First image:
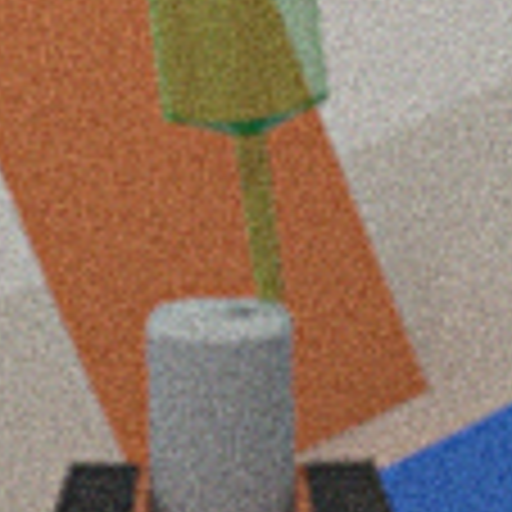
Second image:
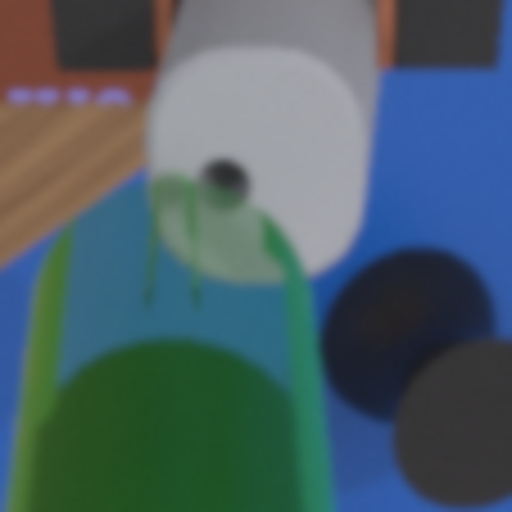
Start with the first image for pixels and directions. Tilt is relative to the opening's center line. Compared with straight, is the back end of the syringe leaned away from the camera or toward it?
Toward the camera

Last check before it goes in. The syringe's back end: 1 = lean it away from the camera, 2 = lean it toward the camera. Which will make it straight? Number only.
1

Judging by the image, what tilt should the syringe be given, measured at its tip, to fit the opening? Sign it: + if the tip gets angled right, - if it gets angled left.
-6°

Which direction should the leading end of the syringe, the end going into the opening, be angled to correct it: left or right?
left

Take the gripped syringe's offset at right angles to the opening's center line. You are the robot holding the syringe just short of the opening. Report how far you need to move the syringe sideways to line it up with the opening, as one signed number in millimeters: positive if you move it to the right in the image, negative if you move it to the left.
-4 mm
